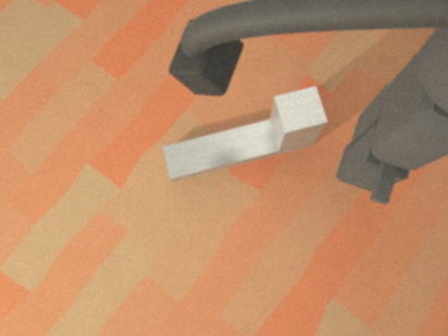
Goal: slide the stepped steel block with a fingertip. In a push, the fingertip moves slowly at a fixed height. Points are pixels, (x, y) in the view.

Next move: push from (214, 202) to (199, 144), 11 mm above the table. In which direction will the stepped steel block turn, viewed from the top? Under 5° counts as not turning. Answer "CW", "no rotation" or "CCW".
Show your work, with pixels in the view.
In the view, it goes mostly up.
The center of mass is at (263, 135).
The push's line passes left of the center of mass.
Pushing up, left of the center of mass, turns it clockwise.
Answer: CW
